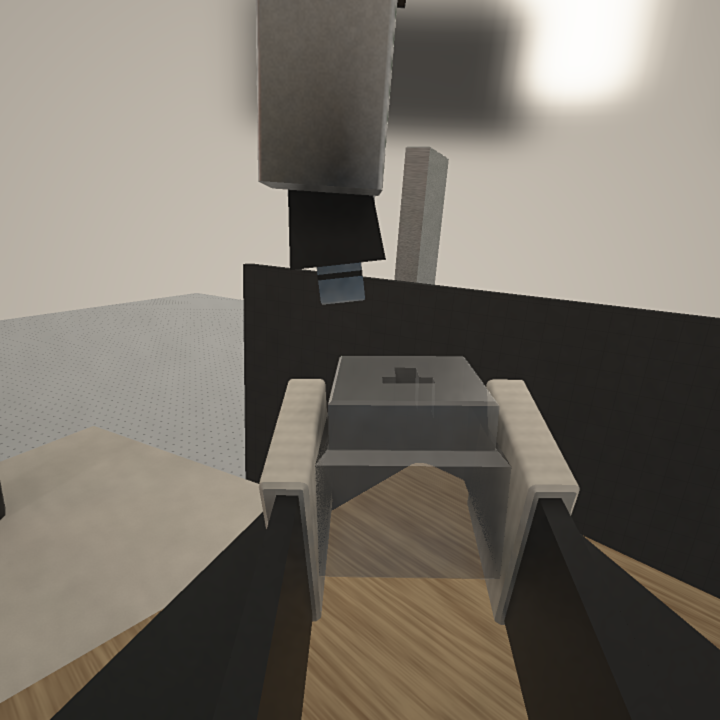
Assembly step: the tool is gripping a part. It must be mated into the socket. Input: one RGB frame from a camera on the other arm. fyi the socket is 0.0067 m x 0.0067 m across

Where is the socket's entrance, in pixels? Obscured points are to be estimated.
[406, 375]
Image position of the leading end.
[343, 300]
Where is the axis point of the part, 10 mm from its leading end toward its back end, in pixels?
[335, 227]
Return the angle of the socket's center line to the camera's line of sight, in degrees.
72
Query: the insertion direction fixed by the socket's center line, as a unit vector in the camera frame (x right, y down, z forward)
[0.00, 0.96, 0.28]
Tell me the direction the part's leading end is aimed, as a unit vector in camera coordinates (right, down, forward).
[0.11, 0.97, 0.22]
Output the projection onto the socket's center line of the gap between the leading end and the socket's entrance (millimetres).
9.1
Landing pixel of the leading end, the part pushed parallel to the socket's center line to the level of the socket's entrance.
[344, 362]
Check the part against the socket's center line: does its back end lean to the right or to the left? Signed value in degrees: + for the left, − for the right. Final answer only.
6
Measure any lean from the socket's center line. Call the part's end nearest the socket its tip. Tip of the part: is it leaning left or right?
Right.
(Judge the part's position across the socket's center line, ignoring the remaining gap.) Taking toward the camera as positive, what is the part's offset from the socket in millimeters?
-5.7 mm
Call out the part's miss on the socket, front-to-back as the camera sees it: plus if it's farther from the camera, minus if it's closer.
+5.7 mm
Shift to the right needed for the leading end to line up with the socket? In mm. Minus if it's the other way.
8.7
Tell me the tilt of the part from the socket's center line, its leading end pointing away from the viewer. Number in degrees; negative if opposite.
-4
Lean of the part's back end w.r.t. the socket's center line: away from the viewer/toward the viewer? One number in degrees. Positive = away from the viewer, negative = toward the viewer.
4
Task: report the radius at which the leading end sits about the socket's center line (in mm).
10.4
